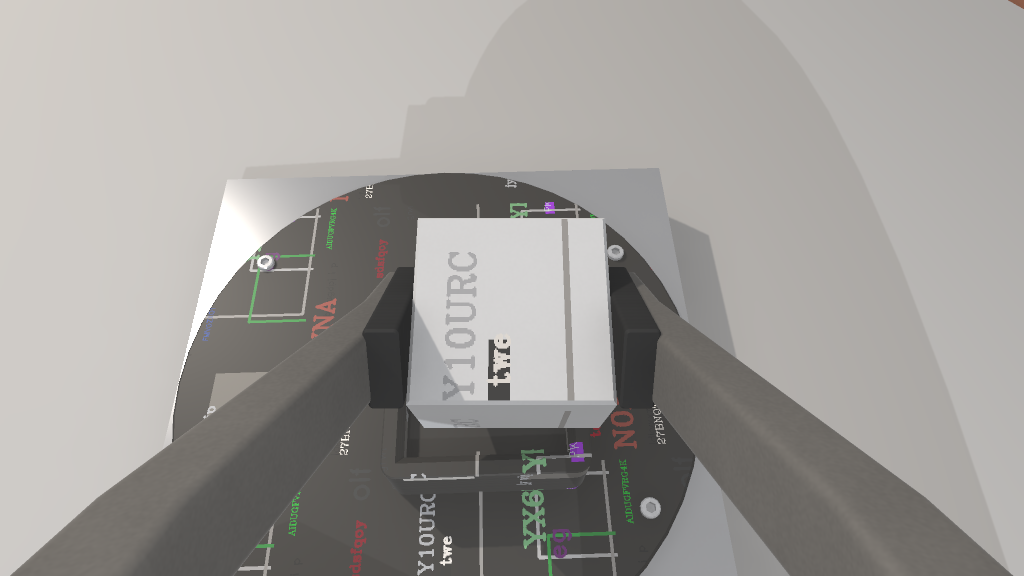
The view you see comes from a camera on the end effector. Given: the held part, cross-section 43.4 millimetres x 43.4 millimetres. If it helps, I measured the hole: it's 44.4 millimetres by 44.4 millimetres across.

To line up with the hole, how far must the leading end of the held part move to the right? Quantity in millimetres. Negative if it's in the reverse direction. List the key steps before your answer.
Leading end at [511, 344], hole at [485, 374]
Gap along the axis ≈ 16.6 mm
Pushed straight in, it lands at [511, 368]
Its miss has a component of 26.8 px to the right
Scale that way ≈ 3.51 px/mm
Offset = 26.8 / 3.51 = 7.6 mm
Answer: -7.6
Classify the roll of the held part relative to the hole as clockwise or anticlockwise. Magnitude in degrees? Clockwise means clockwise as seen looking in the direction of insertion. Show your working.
Across its leading end, its midline runs from [431, 344] to [591, 344]
Matched to the hole, that would run from [431, 347] to [591, 341]
So it's rolled about 2° clockwise
Answer: 2 degrees clockwise
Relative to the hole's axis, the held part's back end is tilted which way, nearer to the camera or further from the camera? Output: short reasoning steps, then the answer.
If it were straight, the held part would be seen about 24° from end-on
It's seen about 17° from end-on
Its back end leans 24 - 17 = 7° nearer to the camera, so its leading end points further from the camera
Answer: Nearer
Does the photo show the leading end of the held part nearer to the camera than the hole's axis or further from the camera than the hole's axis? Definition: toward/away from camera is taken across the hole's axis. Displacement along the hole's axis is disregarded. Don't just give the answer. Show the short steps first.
Leading end at [511, 344], hole at [485, 374]
Gap along the axis ≈ 16.6 mm
Pushed straight in, it lands at [511, 368]
Its miss has a component of 4.9 px further from the camera
Scale that way ≈ 3.3 px/mm
Offset = 4.9 / 3.3 = 1.5 mm
Answer: Further
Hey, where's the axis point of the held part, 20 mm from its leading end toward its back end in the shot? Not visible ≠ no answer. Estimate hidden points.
[511, 319]
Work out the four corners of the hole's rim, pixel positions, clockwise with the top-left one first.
[410, 307], [557, 302], [569, 450], [402, 455]
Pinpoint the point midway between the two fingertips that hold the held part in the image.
[511, 298]
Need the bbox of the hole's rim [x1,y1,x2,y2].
[402, 302, 569, 455]
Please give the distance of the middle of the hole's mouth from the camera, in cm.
17.9 cm
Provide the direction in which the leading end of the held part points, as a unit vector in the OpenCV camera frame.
[0.00, 0.38, 0.93]
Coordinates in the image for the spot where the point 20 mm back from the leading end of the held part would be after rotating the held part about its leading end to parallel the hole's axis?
[511, 309]
